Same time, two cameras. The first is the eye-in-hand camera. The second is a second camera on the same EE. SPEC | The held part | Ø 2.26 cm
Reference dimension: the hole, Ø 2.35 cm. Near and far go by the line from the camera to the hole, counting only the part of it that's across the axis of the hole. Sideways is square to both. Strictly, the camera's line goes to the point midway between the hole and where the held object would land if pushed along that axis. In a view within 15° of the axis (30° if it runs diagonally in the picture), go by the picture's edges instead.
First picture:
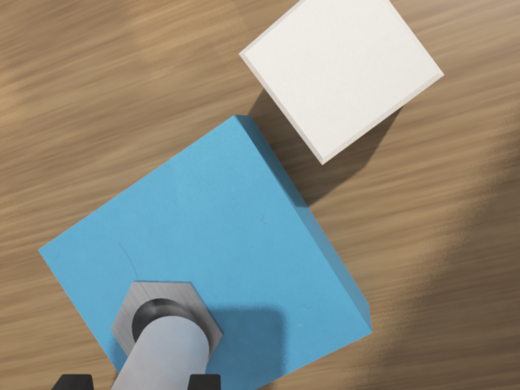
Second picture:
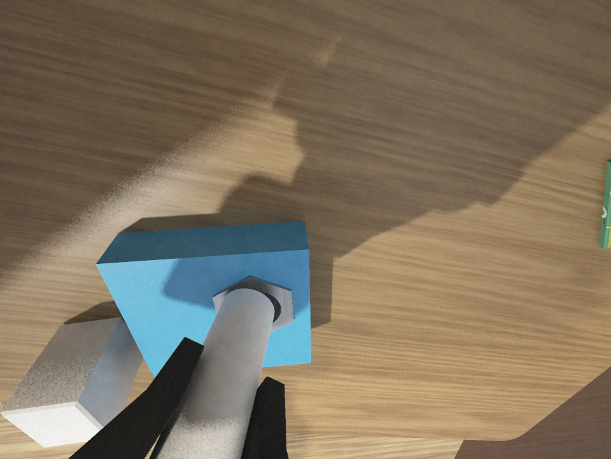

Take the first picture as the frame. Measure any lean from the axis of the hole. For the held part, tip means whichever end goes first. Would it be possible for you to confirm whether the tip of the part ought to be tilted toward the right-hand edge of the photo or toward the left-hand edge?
It ought to be tilted toward the right-hand edge.
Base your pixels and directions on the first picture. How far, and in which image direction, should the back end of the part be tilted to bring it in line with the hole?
9.4° to the left
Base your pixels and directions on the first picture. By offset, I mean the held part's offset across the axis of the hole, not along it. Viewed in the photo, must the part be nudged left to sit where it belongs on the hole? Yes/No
Yes
